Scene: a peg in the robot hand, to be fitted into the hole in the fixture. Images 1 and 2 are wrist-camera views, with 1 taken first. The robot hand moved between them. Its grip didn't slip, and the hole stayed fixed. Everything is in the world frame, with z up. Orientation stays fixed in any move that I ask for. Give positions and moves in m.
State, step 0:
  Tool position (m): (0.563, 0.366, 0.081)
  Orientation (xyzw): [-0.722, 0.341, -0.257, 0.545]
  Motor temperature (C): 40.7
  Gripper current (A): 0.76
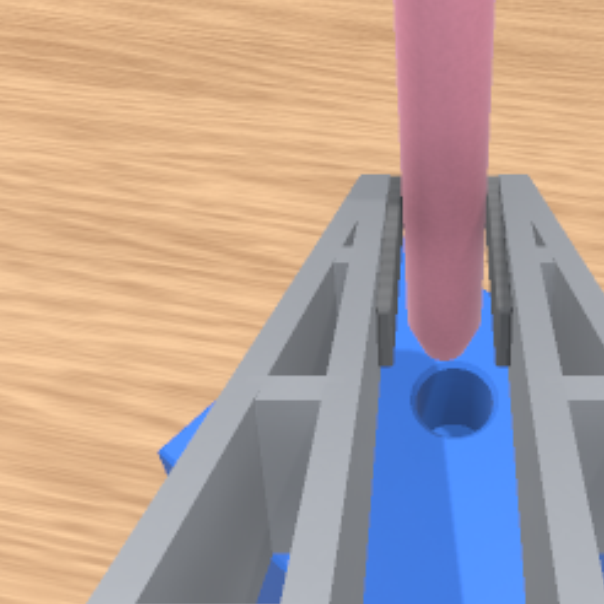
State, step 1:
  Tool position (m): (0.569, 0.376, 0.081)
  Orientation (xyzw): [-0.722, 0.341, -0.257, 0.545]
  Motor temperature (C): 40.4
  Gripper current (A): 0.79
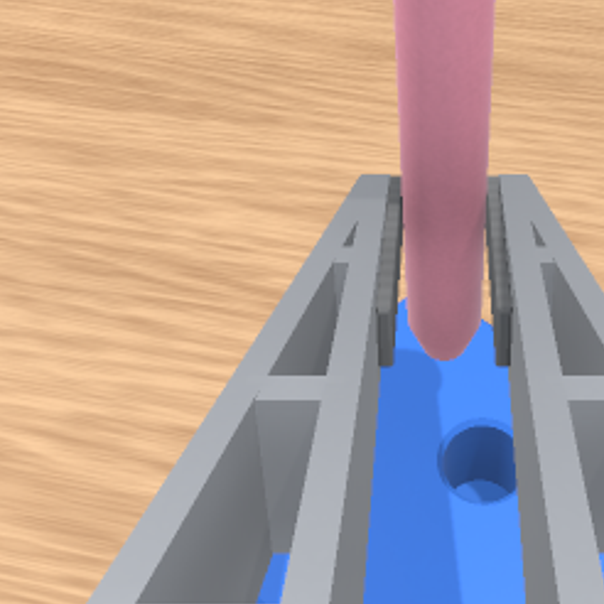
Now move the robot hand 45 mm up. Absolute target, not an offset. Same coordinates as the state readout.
(0.569, 0.376, 0.126)
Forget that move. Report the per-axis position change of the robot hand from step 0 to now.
(0.006, 0.010, 0.000)
